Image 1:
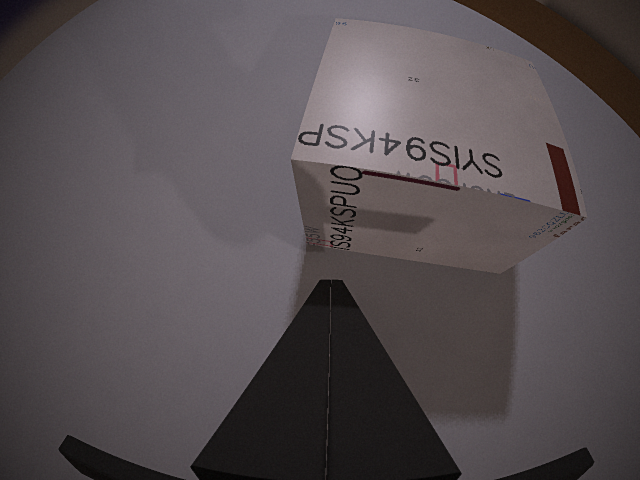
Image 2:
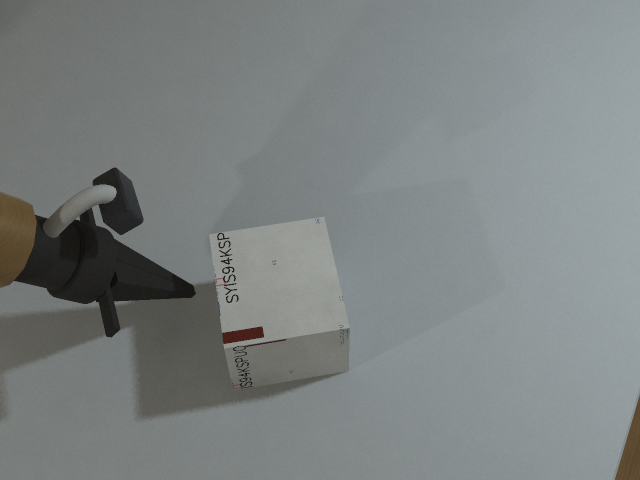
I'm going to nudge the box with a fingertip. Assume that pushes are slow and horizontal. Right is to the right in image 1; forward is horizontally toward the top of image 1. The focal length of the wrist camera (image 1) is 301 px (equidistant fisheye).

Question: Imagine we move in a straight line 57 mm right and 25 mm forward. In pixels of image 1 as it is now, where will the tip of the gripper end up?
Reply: (442, 233)

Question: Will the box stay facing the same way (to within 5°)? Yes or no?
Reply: No

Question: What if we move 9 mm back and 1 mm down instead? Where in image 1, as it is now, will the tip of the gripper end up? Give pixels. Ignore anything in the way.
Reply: (331, 304)

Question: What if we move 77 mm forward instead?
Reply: (328, 149)

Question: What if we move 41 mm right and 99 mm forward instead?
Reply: (394, 122)
